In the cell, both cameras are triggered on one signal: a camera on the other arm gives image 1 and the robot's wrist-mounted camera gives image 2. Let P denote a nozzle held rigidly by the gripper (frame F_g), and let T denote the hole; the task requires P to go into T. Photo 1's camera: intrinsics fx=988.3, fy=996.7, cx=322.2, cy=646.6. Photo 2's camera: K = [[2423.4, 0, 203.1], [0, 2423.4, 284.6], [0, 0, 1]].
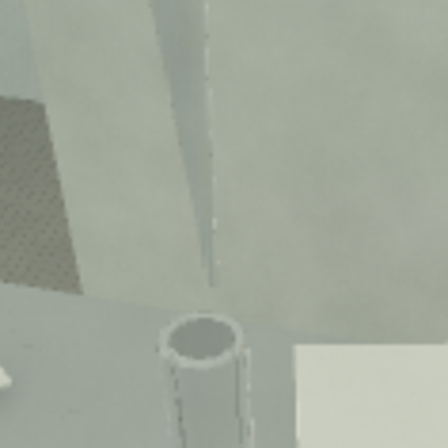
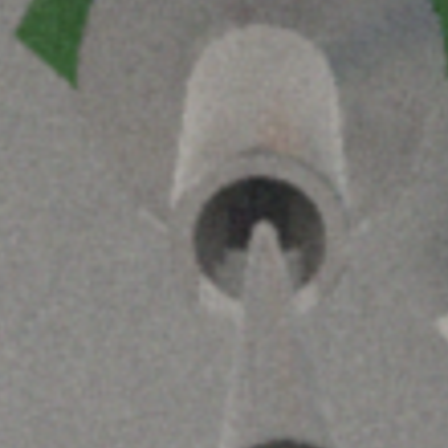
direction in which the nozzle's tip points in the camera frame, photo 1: [0.02, 0.60, 0.80]
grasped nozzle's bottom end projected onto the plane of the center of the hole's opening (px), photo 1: (218, 350)

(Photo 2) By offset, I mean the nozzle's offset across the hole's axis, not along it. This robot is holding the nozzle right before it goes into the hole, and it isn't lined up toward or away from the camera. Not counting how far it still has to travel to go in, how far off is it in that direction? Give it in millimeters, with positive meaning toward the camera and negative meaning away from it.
+4.4 mm

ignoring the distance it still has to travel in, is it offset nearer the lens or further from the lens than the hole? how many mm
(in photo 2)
nearer the lens, 4.4 mm
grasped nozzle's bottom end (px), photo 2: (263, 233)
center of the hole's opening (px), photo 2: (259, 240)
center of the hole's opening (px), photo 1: (202, 338)
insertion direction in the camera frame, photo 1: [-0.02, 0.60, 0.80]
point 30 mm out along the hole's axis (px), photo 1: (185, 165)
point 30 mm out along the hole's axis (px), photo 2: (257, 360)
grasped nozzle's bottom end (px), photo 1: (213, 284)

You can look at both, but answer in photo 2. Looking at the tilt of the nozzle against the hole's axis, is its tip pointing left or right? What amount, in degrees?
left, 1 degree

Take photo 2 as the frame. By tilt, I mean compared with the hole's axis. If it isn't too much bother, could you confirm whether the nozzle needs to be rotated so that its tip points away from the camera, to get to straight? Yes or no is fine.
Yes
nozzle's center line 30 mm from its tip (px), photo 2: (274, 373)
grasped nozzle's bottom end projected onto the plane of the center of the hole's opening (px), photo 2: (263, 189)
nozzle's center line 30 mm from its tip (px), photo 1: (188, 86)
